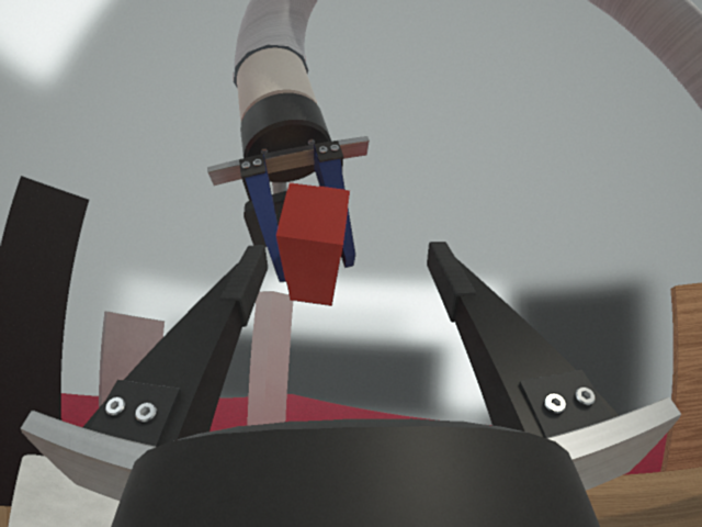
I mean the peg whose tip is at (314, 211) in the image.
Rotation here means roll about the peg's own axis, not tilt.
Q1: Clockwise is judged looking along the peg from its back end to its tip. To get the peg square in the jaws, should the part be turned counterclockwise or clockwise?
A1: Clockwise
